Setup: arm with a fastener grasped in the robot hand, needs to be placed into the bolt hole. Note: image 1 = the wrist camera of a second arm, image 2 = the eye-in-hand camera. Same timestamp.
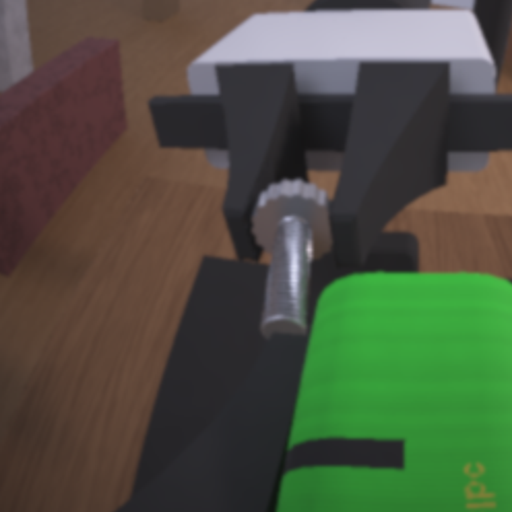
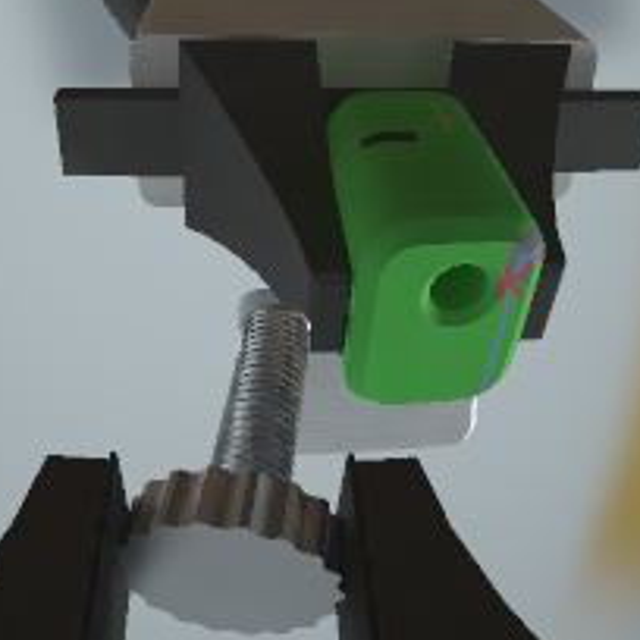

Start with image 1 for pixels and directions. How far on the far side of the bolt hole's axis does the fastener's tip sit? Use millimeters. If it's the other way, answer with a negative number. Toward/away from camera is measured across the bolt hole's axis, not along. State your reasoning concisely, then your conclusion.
Leading end at (283, 332), bolt hole at (429, 367)
Gap along the axis ≈ 6.6 mm
Pushed straight in, it lands at (275, 363)
Its miss has a component of 19.5 px away from the camera
Scale that way ≈ 3.24 px/mm
Offset = 19.5 / 3.24 = 6.0 mm
=> 6.0

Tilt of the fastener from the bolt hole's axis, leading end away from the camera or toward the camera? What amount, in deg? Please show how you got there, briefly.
Leading end at (283, 332)
30 mm back along its center line: (294, 228)
If it were straight, that would be at (314, 222)
The difference has a component of 8.5 px away from the camera
At about 3.41 px/mm, that's 8.5 / 3.41 = 2.5 mm
Its back end leans asin(2.5 / 30) = 5° that way, so its leading end points toward the camera
=> 5° toward

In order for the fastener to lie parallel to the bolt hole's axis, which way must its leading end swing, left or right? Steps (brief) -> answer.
Leading end at (283, 332)
30 mm back along its center line: (294, 228)
If it were straight, that would be at (314, 222)
The difference has a component of 19.8 px left
At about 4.53 px/mm, that's 19.8 / 4.53 = 4.4 mm
Its back end leans asin(4.4 / 30) = 8° that way, so its leading end points right
=> Left

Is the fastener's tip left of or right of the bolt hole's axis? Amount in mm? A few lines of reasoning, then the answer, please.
Leading end at (283, 332), bolt hole at (429, 367)
Gap along the axis ≈ 6.6 mm
Pushed straight in, it lands at (275, 363)
Its miss has a component of 154.8 px left
Scale that way ≈ 6.53 px/mm
Offset = 154.8 / 6.53 = 23.7 mm
=> 23.7 mm left

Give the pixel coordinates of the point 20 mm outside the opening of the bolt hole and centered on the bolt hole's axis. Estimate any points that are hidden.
(428, 275)

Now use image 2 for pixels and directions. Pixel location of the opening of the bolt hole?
(461, 295)

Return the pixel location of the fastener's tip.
(278, 327)

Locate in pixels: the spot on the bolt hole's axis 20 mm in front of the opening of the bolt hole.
(503, 409)

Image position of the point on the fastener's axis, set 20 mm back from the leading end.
(254, 455)

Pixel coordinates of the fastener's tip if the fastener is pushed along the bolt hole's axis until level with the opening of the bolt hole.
(276, 292)

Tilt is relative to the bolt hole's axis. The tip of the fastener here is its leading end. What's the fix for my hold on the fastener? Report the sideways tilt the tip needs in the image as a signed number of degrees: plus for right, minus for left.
-8°
